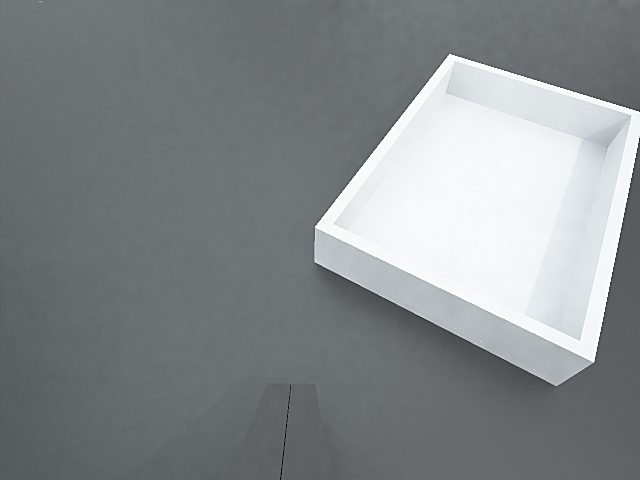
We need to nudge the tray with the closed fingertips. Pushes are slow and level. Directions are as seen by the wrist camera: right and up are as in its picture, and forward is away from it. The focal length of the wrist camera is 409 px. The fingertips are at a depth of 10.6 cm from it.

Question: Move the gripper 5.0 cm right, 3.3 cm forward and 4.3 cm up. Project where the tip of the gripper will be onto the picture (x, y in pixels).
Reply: (446, 239)

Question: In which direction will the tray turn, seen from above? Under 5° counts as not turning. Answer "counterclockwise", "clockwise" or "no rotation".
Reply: no rotation
